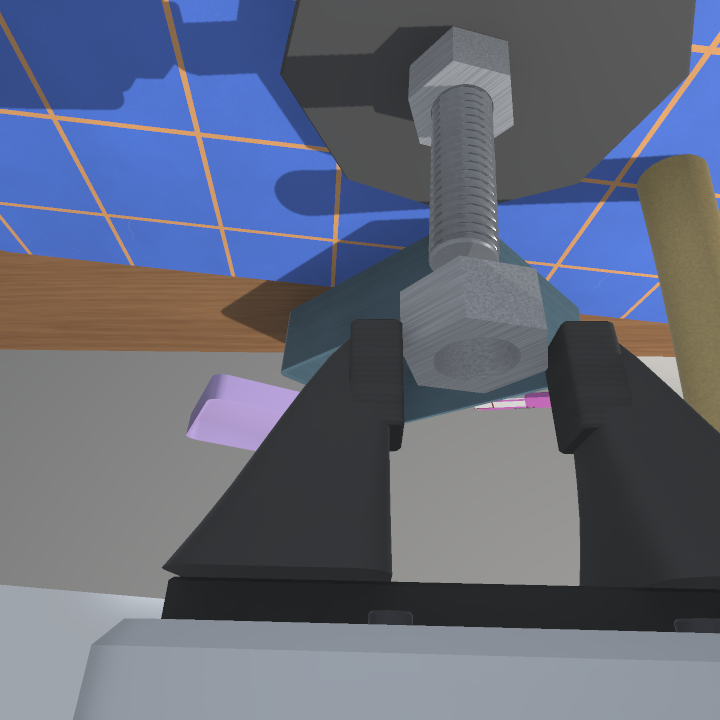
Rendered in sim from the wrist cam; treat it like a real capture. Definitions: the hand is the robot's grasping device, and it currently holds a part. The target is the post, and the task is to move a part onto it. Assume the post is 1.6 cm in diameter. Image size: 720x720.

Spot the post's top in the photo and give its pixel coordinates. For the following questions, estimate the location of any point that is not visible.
[463, 262]
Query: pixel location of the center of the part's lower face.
[470, 301]
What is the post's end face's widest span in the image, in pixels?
66
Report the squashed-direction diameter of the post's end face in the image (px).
39
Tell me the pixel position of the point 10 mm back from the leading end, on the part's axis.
[474, 343]
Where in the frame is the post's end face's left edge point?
[431, 264]
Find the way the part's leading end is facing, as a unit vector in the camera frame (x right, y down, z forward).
[0.02, -0.87, 0.49]
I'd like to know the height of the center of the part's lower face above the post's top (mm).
14.0
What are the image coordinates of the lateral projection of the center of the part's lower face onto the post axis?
[464, 316]
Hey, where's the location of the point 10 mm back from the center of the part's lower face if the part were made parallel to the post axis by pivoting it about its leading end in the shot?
[471, 345]
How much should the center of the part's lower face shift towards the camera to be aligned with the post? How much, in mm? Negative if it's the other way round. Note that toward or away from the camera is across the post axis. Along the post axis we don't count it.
-5.9
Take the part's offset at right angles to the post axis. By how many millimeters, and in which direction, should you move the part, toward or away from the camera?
5.9 mm away from the camera
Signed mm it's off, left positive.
-1.3 mm
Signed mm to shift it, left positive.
1.3 mm
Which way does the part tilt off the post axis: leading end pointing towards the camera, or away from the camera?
Away
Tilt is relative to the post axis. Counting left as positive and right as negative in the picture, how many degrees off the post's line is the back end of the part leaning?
-4°
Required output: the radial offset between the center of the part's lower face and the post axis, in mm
6.0
